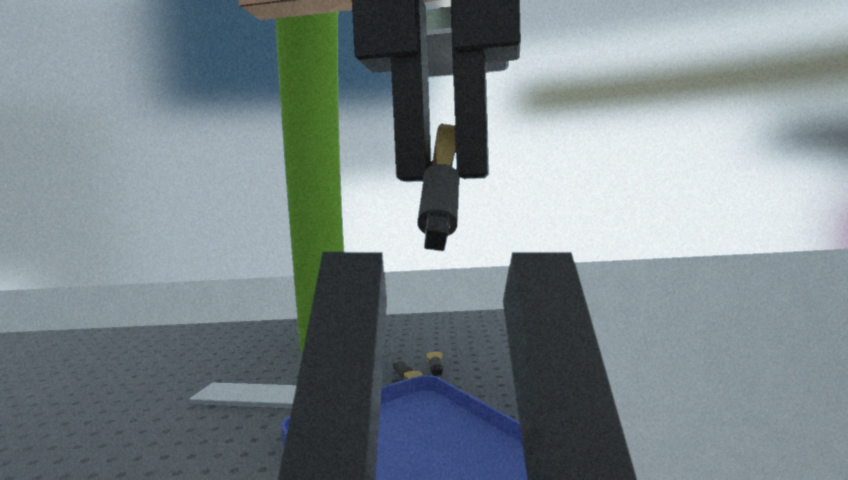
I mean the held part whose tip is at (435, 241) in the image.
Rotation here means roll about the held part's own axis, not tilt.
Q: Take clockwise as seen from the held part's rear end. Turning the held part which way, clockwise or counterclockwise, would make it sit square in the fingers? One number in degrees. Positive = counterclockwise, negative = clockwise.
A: -14
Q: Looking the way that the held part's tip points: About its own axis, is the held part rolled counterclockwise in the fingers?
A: Yes
